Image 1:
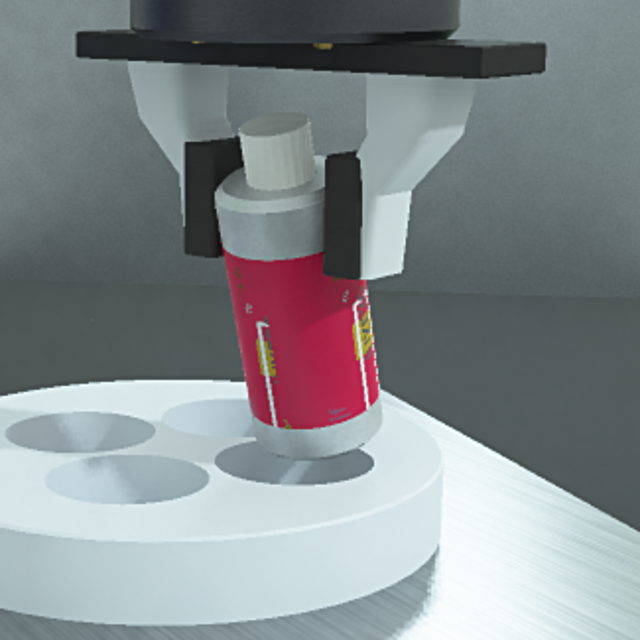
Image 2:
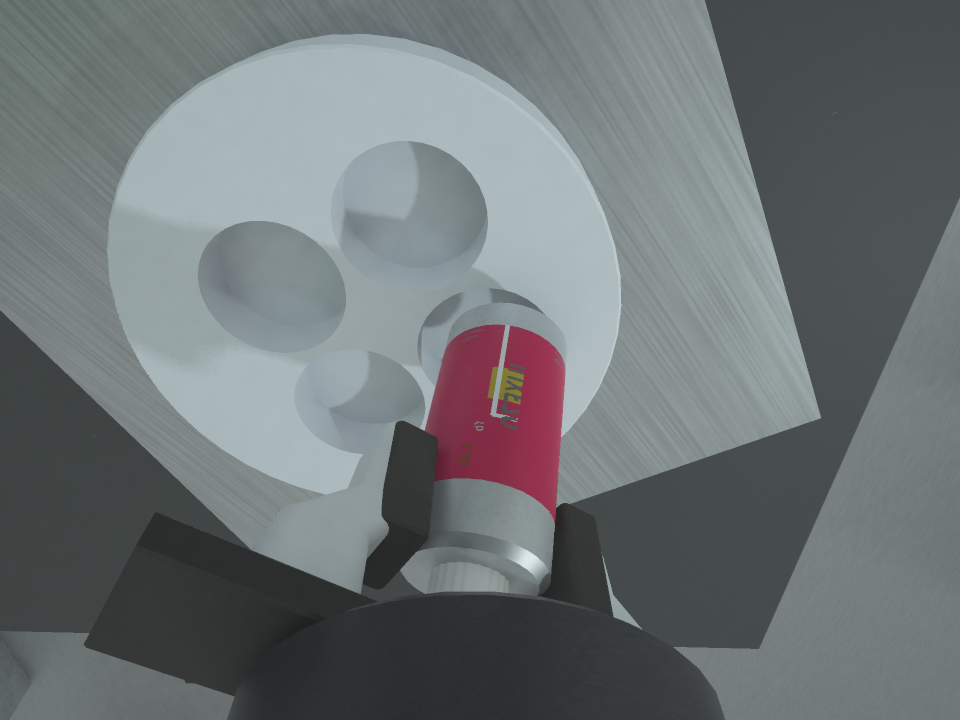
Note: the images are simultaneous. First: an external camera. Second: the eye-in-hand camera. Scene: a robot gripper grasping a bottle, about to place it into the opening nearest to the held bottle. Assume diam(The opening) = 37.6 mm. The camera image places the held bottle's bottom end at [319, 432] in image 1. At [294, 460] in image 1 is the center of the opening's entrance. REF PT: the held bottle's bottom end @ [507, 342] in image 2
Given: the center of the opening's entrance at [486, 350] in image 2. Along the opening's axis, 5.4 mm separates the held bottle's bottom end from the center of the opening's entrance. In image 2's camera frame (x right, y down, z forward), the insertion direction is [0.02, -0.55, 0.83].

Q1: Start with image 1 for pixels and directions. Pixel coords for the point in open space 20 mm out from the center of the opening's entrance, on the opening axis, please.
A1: [295, 378]

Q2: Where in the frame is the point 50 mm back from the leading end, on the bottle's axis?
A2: [290, 237]

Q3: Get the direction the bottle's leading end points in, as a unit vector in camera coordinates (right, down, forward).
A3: [0.16, 0.86, 0.49]

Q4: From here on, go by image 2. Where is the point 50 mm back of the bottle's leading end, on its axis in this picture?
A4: [480, 514]

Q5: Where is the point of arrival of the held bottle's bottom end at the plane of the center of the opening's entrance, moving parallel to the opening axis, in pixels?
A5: [507, 331]

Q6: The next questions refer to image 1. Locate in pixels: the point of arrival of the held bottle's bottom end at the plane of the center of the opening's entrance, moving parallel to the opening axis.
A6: [319, 454]

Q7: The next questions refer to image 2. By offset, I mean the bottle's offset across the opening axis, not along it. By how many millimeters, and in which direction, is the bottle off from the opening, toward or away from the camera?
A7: 5.9 mm toward the camera

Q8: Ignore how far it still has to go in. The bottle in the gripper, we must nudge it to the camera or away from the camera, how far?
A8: Away from the camera, 5.9 mm.

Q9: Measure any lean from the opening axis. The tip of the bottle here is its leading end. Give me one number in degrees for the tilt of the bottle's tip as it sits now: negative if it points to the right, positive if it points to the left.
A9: -7.9°

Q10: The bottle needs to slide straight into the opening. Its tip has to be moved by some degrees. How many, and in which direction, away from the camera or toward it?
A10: 13.7 degrees, away from the camera.

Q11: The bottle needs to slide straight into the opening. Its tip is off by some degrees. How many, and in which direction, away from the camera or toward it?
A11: 13.7 degrees, toward the camera.

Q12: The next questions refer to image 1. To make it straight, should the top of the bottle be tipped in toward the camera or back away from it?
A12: It should be tipped 13.4 degrees back away from the camera.
